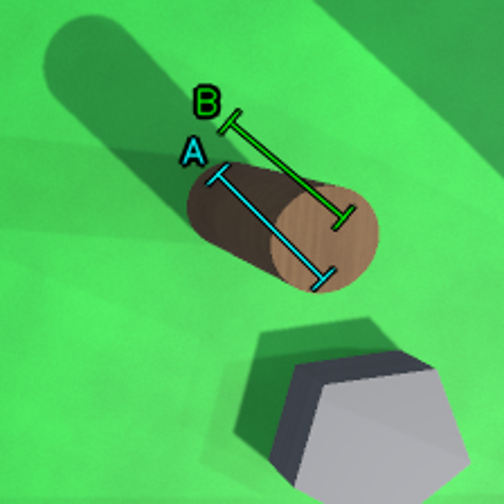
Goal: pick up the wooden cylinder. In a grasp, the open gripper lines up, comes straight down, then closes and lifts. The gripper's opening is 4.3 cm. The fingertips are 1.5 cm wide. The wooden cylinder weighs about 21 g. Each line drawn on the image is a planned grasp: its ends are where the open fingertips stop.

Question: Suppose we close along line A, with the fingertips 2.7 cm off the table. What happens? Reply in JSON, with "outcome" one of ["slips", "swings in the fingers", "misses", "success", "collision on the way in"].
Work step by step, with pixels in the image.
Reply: Open fingertips: (218, 174) and (323, 279)
Way in: clear.
The fingers overlap it by 4.5 cm from their tips.
Width at the pads: 2.4 cm
Once gripped, the pads press on it head-on.
Weight: about 21 g
Center of mass: (270, 219), 0.0 cm horizontally from the middle of where it's gripped
The pads can hold that.
Answer: {"outcome": "success"}
